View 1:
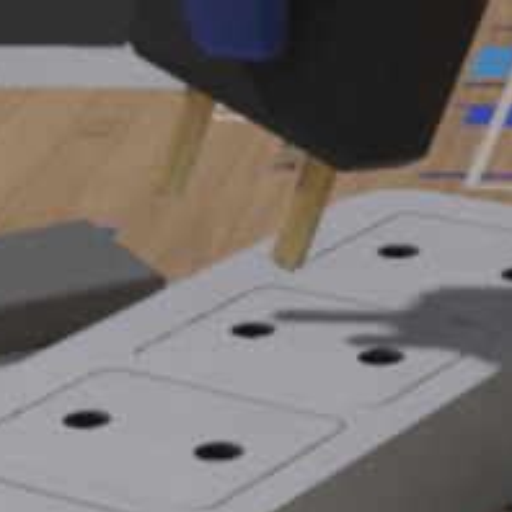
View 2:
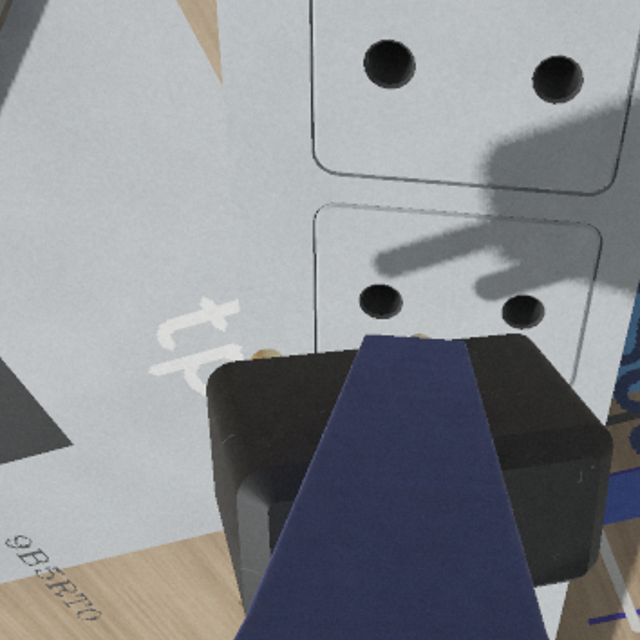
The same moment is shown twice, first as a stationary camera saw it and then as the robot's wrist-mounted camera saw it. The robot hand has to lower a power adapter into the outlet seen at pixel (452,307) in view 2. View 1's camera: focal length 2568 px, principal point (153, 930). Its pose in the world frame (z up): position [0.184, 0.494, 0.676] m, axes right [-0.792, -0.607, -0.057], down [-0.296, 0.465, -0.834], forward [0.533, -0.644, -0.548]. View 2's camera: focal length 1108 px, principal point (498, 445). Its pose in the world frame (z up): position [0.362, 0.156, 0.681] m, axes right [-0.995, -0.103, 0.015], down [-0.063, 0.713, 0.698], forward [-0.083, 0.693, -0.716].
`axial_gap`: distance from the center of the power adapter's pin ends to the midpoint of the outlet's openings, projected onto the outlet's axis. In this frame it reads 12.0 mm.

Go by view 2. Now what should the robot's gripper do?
Swing the power adapter's rear end 17° left and 14° away from the camera, pivoting on its leading end. Move the power adapter 13.5 mm right. Then guide it straight in.
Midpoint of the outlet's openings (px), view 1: (316, 343)
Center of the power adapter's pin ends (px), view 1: (225, 228)
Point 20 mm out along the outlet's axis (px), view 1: (312, 180)
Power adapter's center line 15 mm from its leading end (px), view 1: (267, 112)
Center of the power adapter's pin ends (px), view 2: (343, 355)
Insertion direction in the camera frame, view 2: [-0.02, -0.70, 0.72]
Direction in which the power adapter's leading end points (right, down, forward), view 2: [-0.34, -0.50, 0.79]
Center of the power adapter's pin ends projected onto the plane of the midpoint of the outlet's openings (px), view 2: (350, 296)
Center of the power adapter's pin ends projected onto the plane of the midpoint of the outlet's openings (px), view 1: (229, 323)
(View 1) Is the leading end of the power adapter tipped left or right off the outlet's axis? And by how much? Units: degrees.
22° left
